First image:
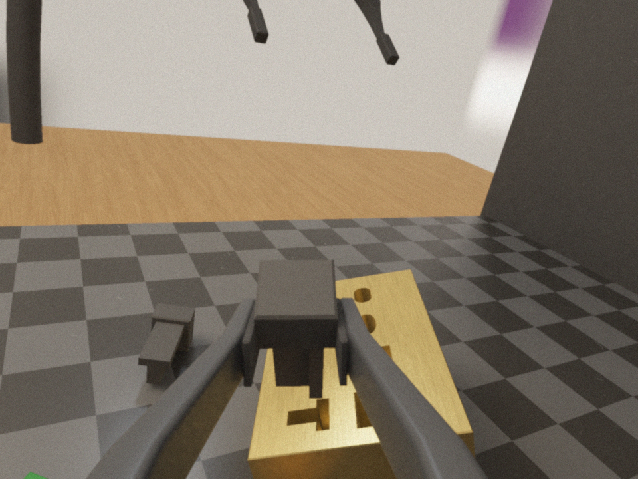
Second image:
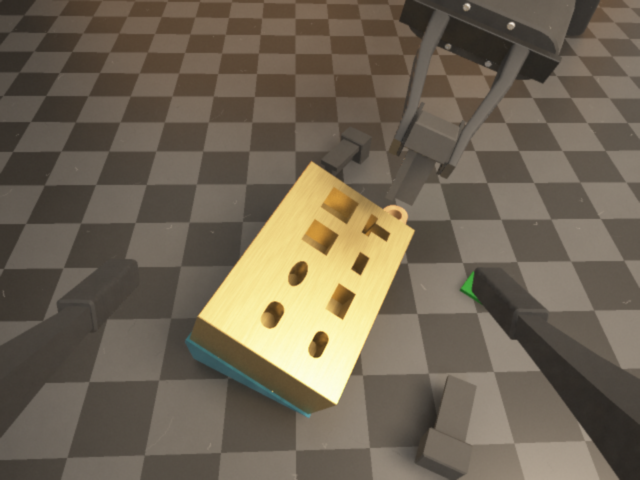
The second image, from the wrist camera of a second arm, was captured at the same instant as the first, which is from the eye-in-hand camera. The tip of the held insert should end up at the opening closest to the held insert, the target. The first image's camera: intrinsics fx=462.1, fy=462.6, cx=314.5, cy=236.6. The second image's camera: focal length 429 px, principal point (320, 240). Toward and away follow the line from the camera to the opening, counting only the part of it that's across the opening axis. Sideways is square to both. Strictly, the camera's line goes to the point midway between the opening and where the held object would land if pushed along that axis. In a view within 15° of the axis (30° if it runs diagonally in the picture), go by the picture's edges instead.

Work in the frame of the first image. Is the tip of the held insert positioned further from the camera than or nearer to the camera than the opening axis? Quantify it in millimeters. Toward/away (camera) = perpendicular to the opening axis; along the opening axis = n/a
nearer, 10.5 mm
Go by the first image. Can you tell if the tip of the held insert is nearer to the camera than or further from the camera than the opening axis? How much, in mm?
nearer, 10.5 mm
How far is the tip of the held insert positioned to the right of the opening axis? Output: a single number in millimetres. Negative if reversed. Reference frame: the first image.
+0.2
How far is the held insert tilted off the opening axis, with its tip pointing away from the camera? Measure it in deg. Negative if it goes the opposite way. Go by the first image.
+21
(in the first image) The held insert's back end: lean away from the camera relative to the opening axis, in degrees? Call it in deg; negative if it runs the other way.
-21
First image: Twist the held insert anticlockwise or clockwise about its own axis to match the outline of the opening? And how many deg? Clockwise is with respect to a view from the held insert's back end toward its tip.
0 degrees
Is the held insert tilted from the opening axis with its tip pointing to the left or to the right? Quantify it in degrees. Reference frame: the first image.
left, 7 degrees
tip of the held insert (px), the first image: (299, 377)
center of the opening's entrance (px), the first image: (308, 415)
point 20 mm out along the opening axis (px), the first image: (299, 381)
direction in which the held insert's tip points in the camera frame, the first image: [-0.01, 0.74, 0.67]
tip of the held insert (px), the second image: (400, 197)
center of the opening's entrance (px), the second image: (377, 230)
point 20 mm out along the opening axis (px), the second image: (390, 217)
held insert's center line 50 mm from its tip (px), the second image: (434, 133)
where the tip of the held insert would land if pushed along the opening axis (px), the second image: (380, 219)
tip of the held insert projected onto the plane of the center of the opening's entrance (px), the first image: (312, 432)
